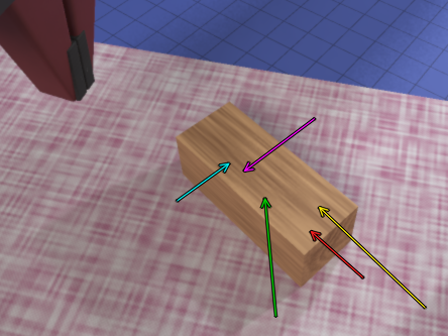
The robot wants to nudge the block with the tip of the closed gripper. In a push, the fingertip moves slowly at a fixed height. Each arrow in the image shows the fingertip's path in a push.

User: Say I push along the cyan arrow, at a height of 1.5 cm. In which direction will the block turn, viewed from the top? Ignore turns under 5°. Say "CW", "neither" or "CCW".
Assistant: CW
